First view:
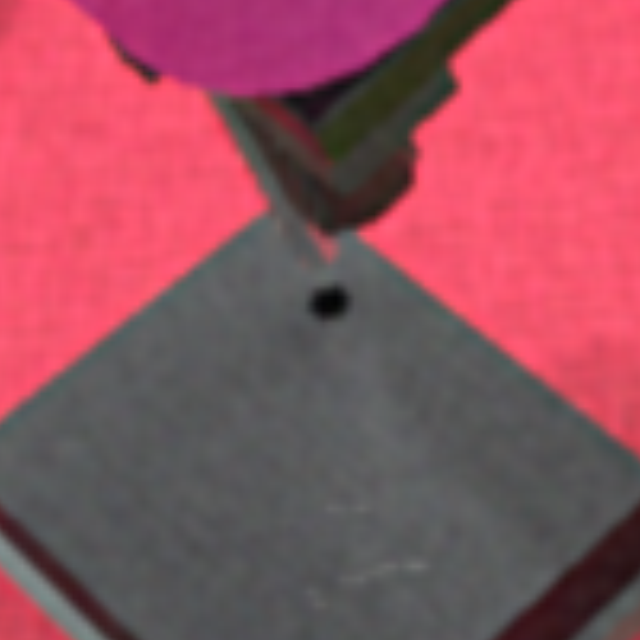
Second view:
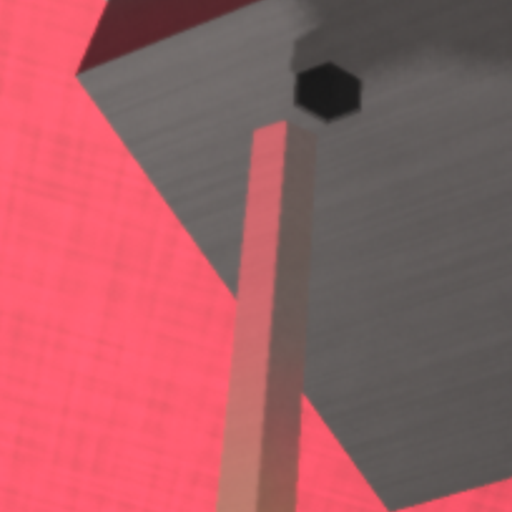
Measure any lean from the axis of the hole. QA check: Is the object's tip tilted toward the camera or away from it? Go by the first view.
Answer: The tip is tilted 4° away from the camera.
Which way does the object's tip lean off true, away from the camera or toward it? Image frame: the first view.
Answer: Away
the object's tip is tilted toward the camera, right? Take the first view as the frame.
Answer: no
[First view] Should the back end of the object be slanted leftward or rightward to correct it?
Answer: It should be slanted rightward.
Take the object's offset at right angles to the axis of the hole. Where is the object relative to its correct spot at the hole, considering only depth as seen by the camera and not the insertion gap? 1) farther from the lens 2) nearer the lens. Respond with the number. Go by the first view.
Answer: 1
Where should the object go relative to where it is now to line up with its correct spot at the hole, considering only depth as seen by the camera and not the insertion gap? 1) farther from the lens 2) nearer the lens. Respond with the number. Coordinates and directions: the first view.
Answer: 2
